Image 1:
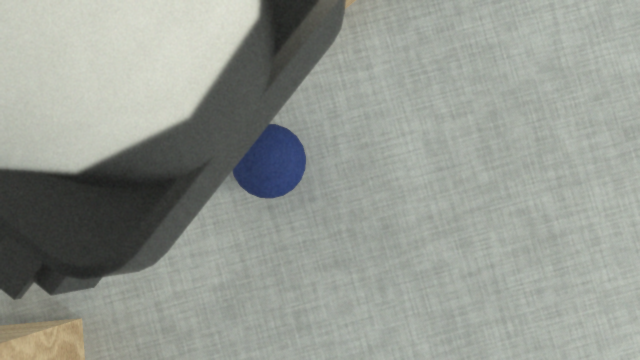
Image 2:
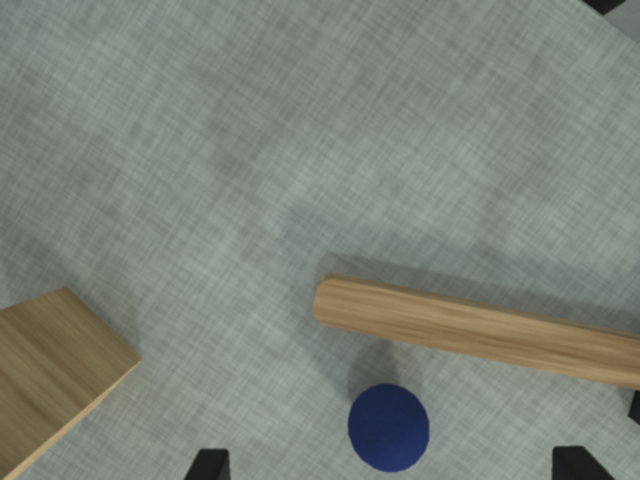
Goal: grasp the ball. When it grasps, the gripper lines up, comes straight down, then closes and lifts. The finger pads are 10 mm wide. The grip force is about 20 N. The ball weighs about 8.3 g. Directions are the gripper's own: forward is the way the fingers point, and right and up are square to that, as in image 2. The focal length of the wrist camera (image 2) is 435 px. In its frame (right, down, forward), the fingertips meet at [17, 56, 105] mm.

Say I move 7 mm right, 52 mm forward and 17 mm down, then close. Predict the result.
It's held firmly, and lifts cleanly.
